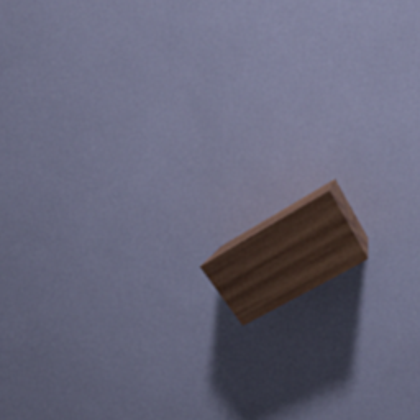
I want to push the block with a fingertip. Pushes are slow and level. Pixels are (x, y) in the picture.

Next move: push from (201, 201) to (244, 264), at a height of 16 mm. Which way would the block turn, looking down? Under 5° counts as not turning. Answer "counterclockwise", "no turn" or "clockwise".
counterclockwise

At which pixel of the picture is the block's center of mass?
(289, 251)

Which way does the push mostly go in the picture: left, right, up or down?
down
